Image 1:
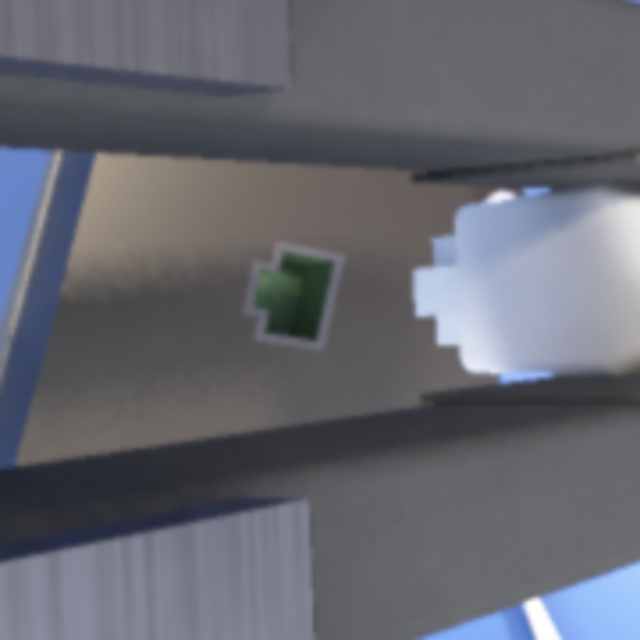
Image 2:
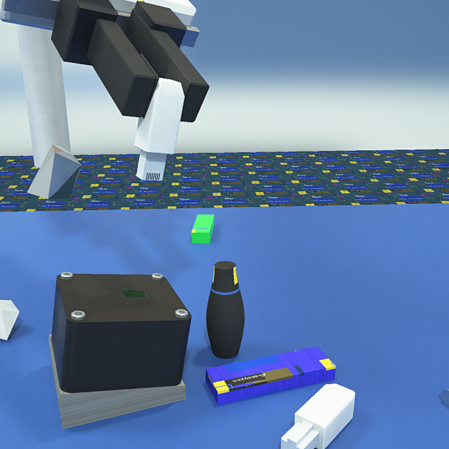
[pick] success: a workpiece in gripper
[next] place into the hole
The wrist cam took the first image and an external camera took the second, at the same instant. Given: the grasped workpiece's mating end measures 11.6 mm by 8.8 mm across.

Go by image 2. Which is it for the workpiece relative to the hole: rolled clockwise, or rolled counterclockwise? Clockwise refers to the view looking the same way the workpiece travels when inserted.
counterclockwise
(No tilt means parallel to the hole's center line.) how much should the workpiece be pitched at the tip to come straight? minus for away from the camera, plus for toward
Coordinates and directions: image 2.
+2.4°
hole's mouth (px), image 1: (300, 296)
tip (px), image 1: (464, 290)
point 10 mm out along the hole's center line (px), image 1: (319, 295)
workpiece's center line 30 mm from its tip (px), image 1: (597, 281)
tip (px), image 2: (149, 178)
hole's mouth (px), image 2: (134, 294)
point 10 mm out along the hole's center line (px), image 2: (136, 277)
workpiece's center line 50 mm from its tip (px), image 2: (166, 80)
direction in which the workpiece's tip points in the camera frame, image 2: [-0.20, 0.93, 0.30]
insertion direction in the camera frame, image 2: [-0.16, 0.95, 0.27]
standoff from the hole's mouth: 65 mm
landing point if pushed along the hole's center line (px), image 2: (134, 294)
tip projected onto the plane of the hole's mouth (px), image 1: (301, 296)
